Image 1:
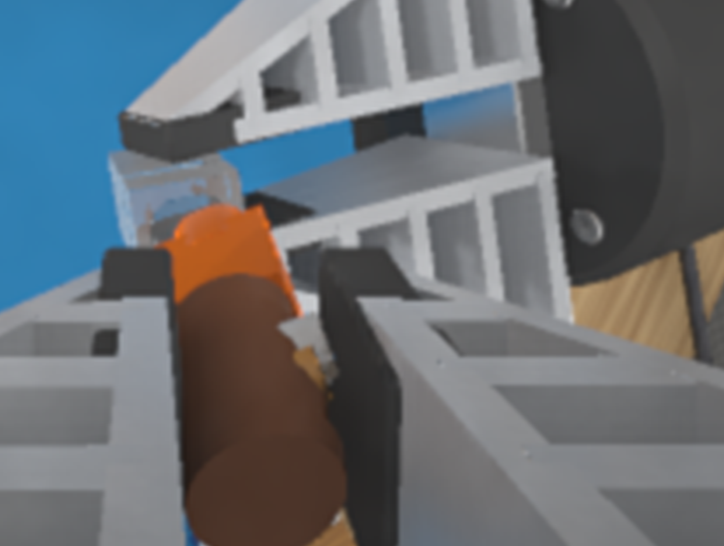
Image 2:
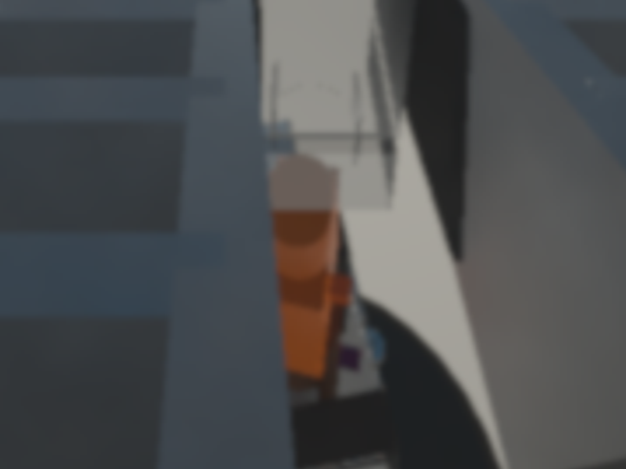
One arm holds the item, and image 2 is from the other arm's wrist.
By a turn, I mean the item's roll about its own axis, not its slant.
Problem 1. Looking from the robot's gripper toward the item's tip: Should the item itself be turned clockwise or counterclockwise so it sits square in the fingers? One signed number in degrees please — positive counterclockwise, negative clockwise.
-22
